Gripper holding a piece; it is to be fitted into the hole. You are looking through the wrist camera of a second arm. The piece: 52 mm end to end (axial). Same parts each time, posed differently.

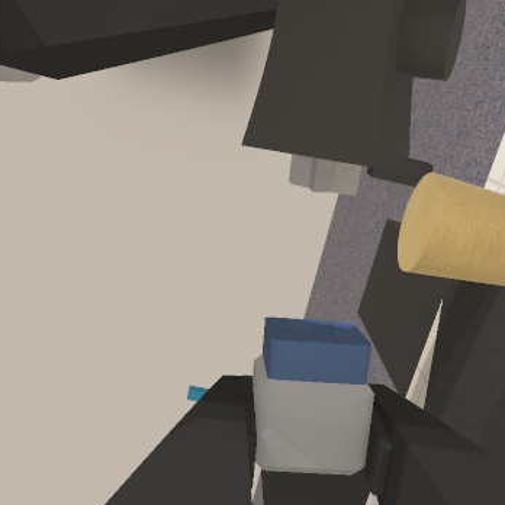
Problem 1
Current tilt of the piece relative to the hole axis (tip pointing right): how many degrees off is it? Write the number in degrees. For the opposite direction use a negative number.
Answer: -3
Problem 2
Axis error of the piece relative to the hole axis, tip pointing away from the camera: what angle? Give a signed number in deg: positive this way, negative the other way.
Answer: +8
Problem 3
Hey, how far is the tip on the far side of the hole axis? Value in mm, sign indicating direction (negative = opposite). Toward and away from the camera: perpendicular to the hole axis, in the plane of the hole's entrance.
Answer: -2.8
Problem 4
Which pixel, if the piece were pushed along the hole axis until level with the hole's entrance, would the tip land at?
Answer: (310, 333)

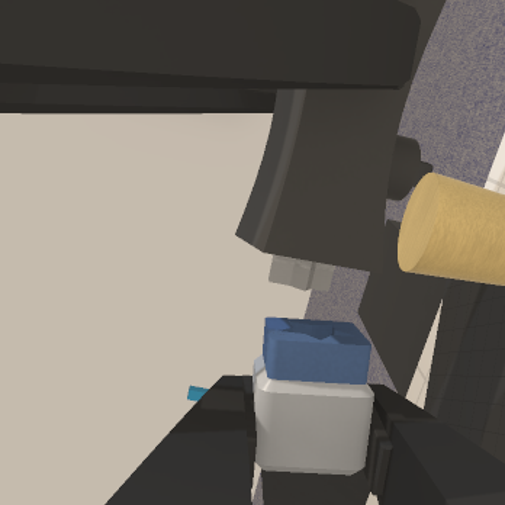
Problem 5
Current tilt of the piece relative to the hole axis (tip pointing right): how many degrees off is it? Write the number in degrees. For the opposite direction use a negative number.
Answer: -7
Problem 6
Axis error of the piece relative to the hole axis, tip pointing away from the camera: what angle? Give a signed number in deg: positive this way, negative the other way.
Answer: -1
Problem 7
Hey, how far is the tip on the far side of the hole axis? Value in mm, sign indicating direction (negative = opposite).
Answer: +3.6
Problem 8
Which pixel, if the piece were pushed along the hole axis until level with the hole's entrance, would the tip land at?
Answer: (292, 323)
